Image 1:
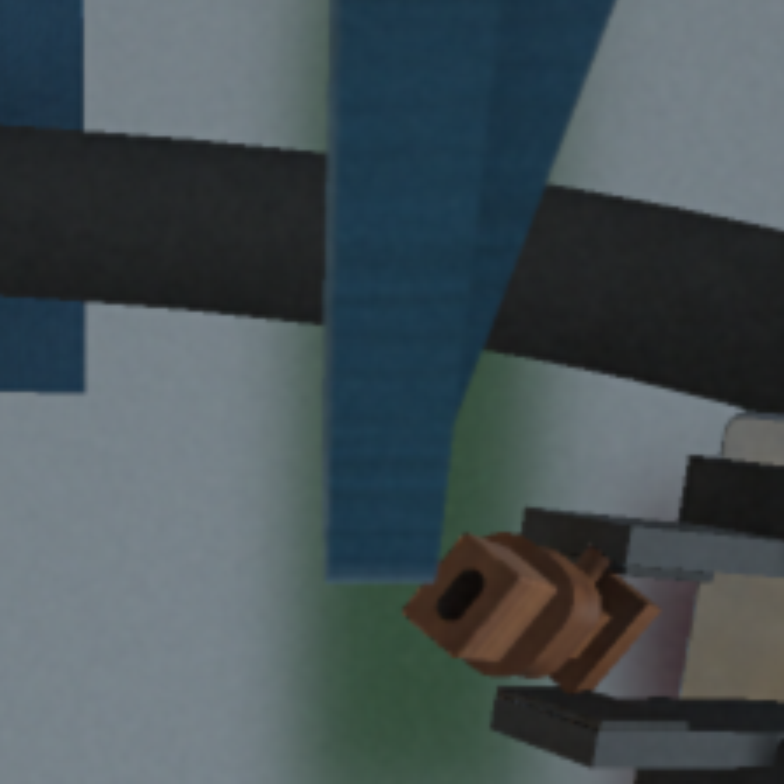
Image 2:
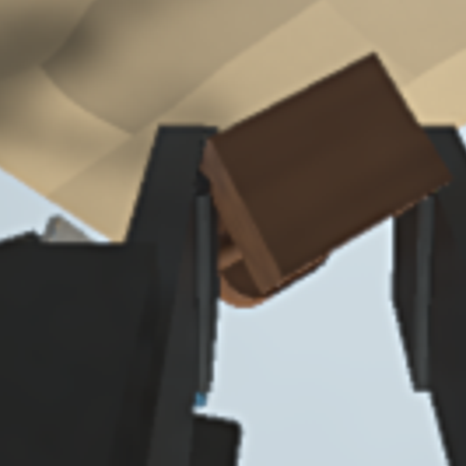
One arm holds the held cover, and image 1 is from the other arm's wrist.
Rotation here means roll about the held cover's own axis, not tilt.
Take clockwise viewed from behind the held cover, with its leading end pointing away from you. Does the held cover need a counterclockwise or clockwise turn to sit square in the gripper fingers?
clockwise
